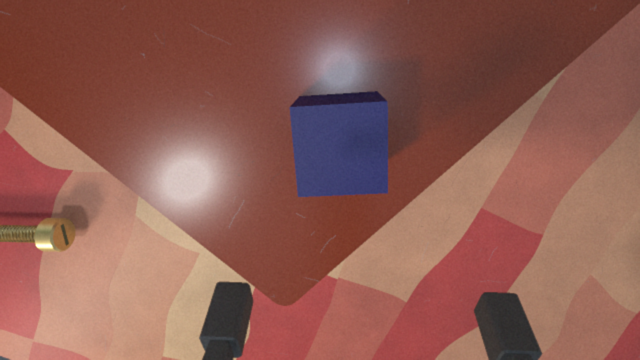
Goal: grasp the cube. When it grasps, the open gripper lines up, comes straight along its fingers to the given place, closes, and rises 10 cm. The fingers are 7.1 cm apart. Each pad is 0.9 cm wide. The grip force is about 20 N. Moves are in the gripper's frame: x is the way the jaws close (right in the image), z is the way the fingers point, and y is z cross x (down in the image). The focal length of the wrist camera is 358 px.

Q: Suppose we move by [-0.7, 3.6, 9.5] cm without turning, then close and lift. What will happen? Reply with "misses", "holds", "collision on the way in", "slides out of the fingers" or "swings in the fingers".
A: slides out of the fingers
